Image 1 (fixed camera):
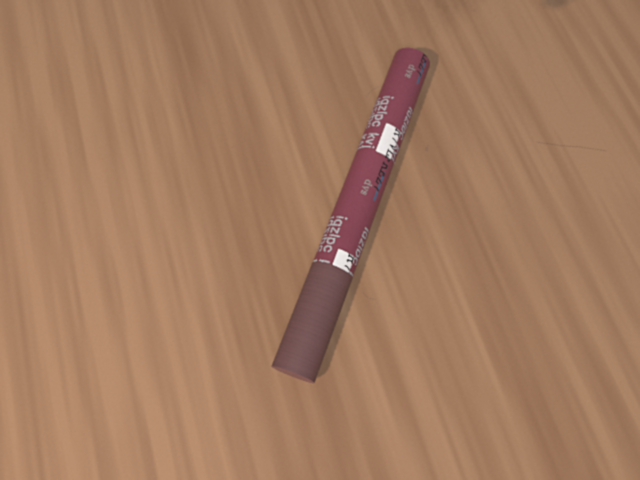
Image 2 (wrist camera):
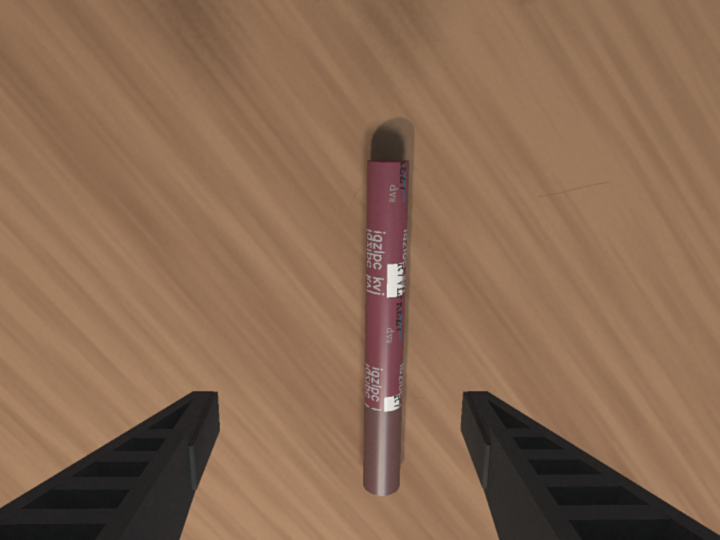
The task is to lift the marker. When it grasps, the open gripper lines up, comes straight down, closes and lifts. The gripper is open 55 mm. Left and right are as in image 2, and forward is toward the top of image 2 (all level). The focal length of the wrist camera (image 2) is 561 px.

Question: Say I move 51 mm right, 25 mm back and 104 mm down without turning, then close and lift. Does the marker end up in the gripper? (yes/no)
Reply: no

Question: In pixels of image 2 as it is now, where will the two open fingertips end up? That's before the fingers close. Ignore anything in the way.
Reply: [398, 336] and [528, 336]

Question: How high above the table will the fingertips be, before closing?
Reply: 3 mm

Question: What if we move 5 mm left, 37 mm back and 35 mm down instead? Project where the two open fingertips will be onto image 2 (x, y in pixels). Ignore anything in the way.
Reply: [236, 463] and [417, 462]

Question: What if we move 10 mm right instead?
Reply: [262, 410] and [503, 409]

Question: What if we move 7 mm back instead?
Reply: [221, 439] and [459, 438]

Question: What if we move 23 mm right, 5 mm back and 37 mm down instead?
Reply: [326, 360] and [512, 361]

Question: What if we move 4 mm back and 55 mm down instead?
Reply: [256, 336] and [426, 336]

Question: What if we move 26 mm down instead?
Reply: [239, 362] and [442, 363]

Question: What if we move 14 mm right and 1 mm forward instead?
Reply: [281, 407] and [522, 406]

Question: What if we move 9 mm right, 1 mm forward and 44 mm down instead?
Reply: [279, 333] and [460, 333]
